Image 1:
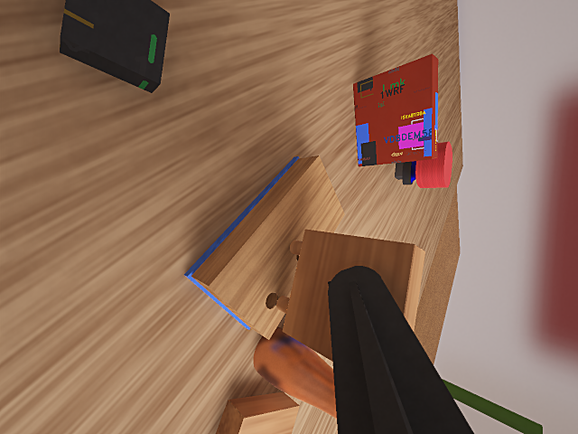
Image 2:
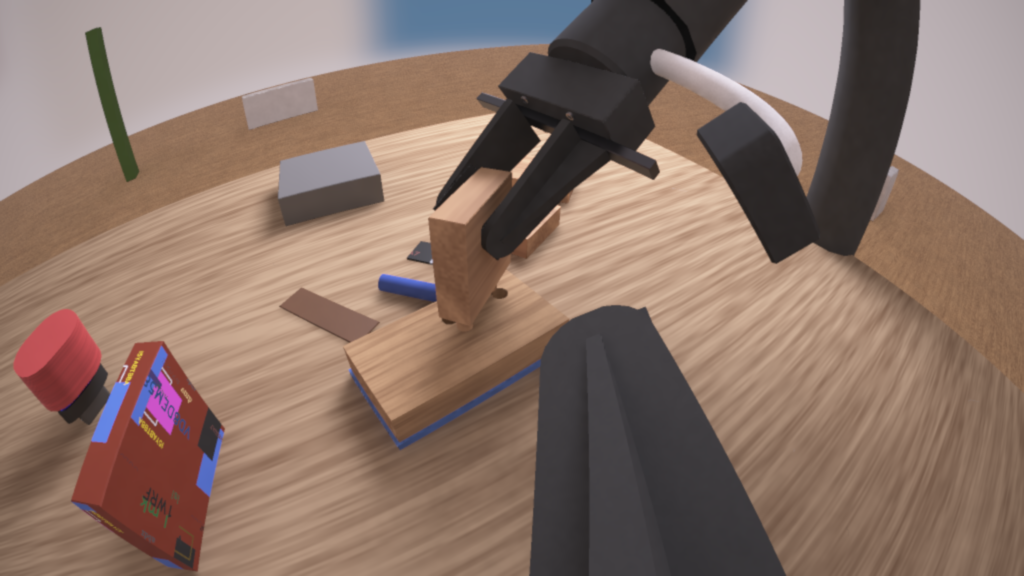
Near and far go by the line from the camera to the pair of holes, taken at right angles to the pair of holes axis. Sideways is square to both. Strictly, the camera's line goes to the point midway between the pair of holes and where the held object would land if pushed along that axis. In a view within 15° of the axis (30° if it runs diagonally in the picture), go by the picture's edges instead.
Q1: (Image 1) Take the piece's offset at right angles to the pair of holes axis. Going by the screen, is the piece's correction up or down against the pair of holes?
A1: The correction is down on the screen.
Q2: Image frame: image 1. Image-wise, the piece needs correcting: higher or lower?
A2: Lower
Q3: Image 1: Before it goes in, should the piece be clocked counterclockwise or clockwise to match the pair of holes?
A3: clockwise
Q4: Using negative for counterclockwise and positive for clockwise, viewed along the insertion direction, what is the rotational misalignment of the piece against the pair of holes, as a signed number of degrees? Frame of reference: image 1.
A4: -31.4°
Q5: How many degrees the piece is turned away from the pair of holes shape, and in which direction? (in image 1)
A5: 31.4° counterclockwise
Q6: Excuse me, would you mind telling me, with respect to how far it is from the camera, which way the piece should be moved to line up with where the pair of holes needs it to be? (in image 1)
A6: Farther from the camera
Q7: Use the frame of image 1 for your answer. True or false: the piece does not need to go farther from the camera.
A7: False
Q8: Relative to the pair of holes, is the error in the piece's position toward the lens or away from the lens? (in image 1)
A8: Toward the lens
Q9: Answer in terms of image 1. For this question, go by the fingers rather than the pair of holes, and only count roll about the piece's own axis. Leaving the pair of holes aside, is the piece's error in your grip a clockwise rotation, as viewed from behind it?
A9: No
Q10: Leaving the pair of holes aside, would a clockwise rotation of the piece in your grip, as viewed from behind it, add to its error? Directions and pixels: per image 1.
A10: No
